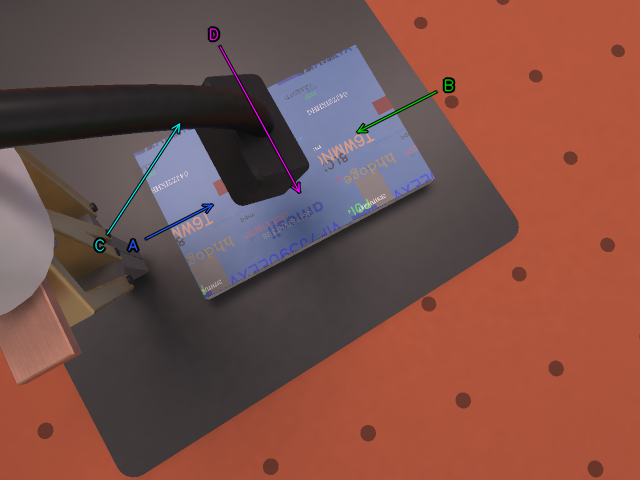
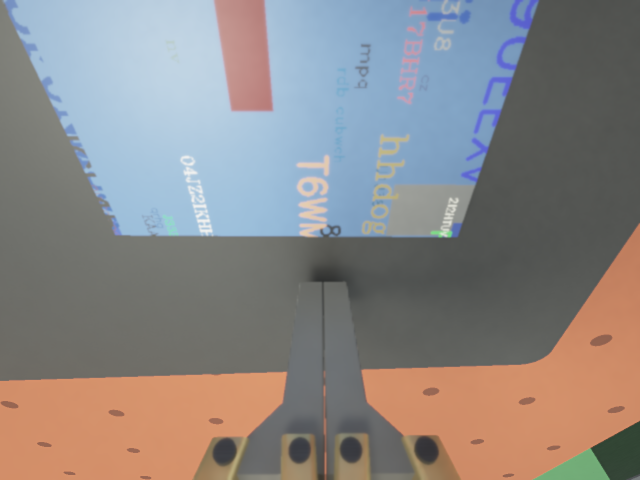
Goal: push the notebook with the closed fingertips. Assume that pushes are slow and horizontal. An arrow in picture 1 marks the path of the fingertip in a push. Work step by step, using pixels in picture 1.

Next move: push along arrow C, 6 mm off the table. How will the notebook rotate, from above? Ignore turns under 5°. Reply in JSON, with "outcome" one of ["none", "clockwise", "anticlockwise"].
Center of mass: (284, 169)
Path: (107, 234) to (179, 123)
Looking along the push, its line passes 70 mm left of the center of mass.
Pushing on the left turns it clockwise.
Answer: {"outcome": "clockwise"}
